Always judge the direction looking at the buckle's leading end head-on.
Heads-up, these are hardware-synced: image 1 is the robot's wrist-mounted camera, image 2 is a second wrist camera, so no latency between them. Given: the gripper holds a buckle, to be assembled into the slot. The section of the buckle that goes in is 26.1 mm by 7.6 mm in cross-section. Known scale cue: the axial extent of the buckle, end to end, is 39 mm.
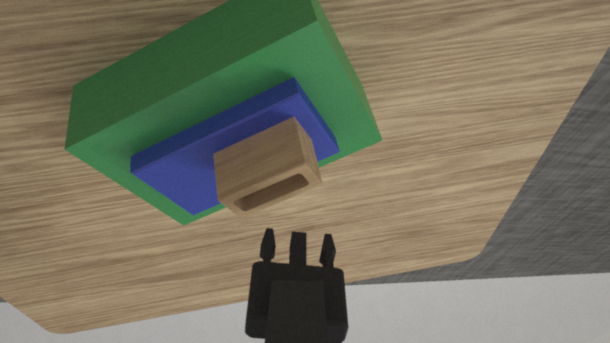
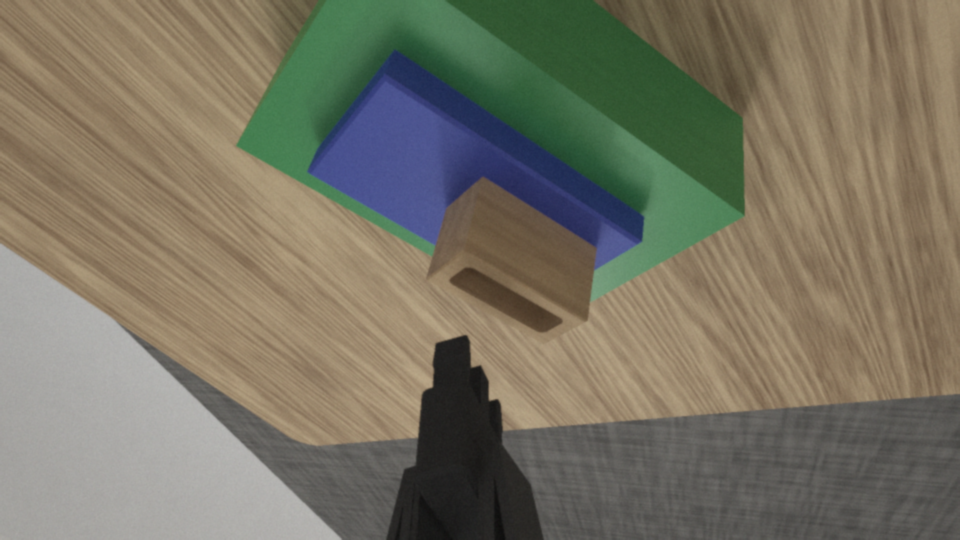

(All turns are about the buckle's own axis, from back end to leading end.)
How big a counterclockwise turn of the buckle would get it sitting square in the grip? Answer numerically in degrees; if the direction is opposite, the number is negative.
-7
